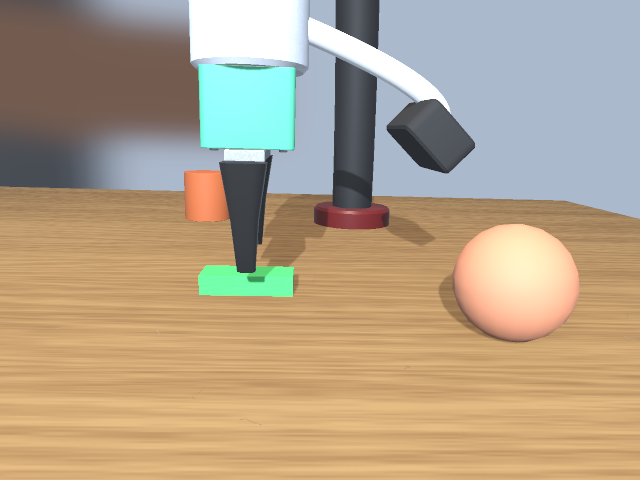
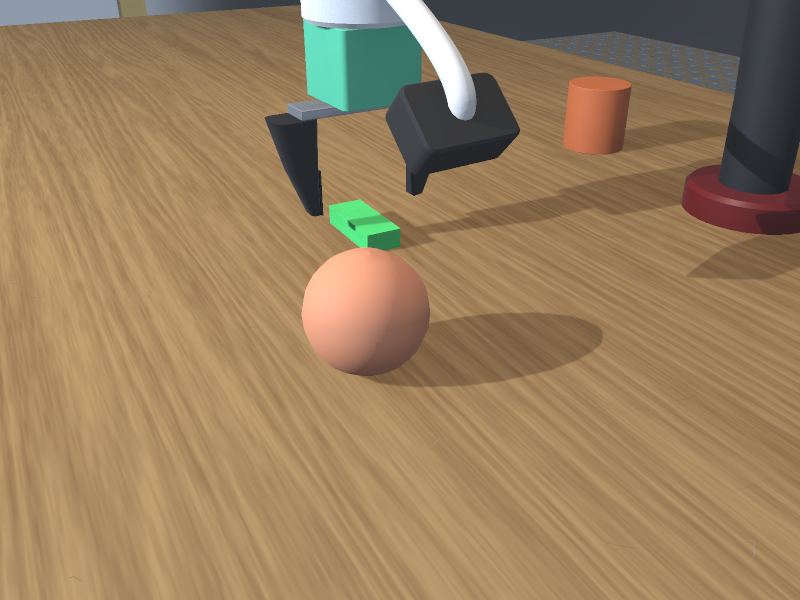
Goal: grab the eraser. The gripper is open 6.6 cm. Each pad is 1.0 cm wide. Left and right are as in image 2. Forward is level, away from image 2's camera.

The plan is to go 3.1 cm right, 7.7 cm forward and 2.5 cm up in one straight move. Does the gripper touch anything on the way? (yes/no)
no
